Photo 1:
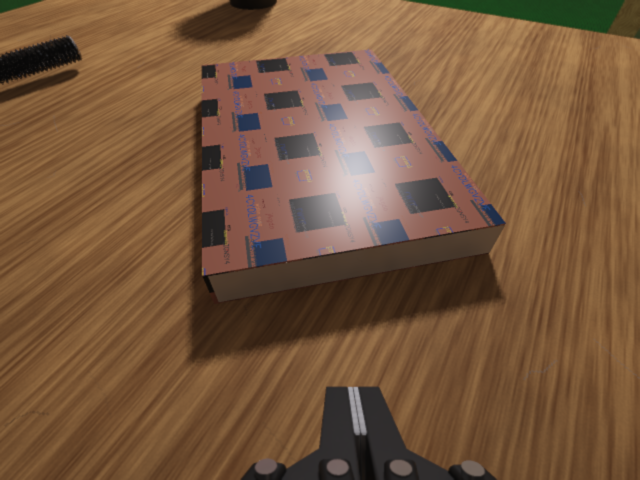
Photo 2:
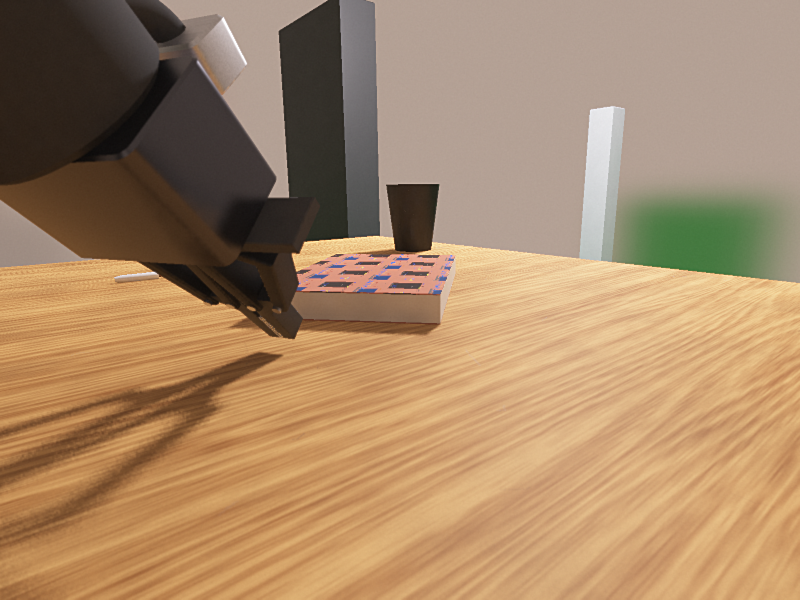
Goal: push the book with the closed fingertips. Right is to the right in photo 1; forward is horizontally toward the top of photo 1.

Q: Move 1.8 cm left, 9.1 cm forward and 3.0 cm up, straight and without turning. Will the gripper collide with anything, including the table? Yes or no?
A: No

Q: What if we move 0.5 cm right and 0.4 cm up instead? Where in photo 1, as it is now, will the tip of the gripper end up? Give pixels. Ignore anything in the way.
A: (370, 403)
